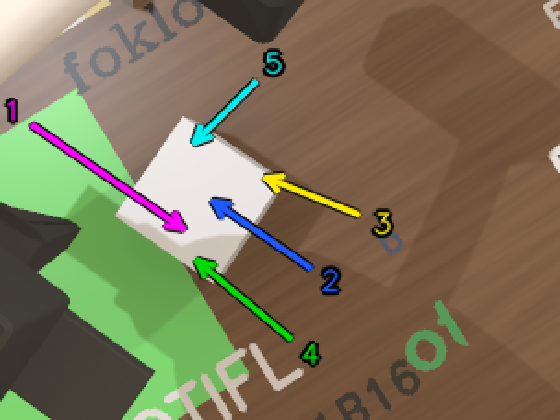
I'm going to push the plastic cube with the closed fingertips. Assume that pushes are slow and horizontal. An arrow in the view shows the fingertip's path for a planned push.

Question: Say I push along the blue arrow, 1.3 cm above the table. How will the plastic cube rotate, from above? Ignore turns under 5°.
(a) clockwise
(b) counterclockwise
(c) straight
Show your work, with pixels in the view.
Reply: The push goes from (309, 267) to (213, 201).
In the view, it goes mostly left.
The center of mass is at (205, 197).
The push's line passes through the center of mass.
Pushing left, through the center of mass, slides it with almost no turn.
Answer: c
